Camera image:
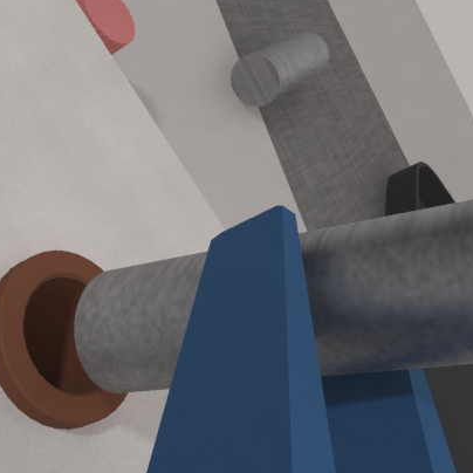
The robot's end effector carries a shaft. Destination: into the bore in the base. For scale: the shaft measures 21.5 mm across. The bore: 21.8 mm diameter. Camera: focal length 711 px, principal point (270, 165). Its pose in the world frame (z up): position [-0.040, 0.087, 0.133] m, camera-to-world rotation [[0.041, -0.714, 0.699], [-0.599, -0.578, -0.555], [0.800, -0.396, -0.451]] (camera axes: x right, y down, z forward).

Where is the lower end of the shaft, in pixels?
(119, 330)
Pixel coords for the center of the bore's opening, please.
(75, 332)
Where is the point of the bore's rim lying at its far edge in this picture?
(114, 317)
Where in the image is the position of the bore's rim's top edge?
(55, 277)
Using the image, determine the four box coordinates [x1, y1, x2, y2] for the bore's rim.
[26, 276, 119, 393]
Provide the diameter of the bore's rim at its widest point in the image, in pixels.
120 px
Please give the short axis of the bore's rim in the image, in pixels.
90 px
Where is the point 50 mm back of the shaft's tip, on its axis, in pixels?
(379, 293)
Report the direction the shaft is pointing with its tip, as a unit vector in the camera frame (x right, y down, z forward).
[-0.85, 0.22, 0.48]
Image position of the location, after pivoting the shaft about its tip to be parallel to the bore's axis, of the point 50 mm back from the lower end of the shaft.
(360, 230)
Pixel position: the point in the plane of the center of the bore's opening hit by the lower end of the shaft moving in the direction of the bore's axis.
(83, 344)
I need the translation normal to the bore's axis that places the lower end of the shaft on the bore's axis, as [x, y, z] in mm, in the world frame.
[1.3, 2.3, 0.0]
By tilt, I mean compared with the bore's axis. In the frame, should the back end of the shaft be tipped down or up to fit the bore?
up
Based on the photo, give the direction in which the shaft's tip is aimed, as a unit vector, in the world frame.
[0.15, 0.12, -0.98]
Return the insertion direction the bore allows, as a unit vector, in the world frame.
[0.00, 0.00, -1.00]
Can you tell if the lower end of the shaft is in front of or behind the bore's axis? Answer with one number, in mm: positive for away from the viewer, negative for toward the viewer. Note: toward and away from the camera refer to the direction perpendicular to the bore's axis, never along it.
0.8
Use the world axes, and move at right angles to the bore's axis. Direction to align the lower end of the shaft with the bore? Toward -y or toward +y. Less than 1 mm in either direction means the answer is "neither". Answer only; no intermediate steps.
+y
